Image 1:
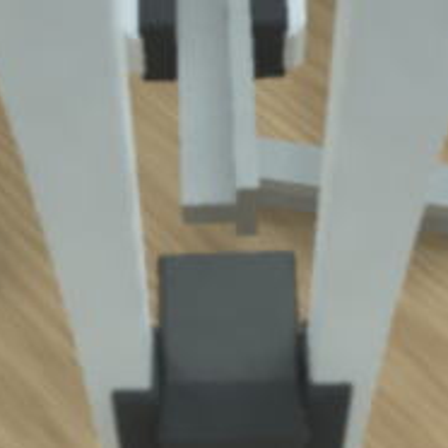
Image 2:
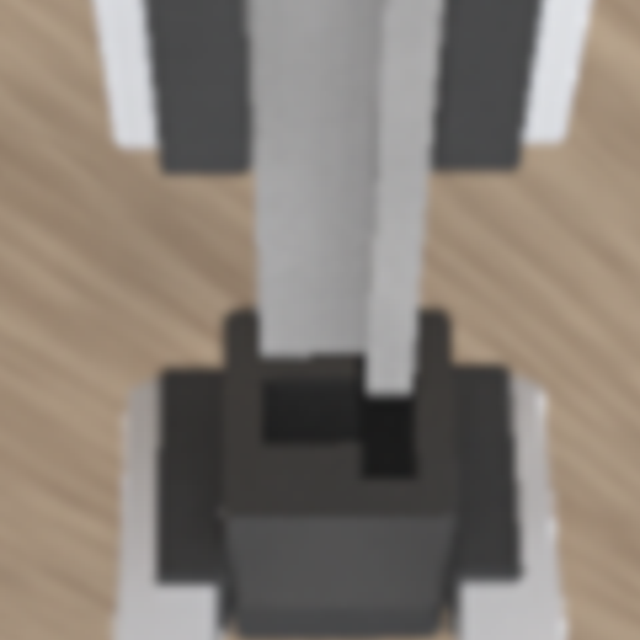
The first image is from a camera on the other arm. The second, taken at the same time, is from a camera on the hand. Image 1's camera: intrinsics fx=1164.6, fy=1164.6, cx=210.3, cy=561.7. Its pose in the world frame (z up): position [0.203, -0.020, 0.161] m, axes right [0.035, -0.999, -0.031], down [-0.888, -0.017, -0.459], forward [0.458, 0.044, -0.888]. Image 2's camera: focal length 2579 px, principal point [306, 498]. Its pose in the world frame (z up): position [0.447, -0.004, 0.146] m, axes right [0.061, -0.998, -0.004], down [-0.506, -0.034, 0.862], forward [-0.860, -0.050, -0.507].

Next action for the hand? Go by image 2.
It's lined up and straight, so guide it straight in.
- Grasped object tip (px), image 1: [220, 213]
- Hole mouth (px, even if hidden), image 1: [226, 291]
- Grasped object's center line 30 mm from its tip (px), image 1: [212, 28]
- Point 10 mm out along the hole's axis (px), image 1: [223, 223]
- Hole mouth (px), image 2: [338, 410]
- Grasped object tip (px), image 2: [334, 325]
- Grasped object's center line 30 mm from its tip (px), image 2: [339, 70]
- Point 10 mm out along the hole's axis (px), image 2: [340, 343]
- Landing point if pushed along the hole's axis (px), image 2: [333, 404]
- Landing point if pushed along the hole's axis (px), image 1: [223, 293]
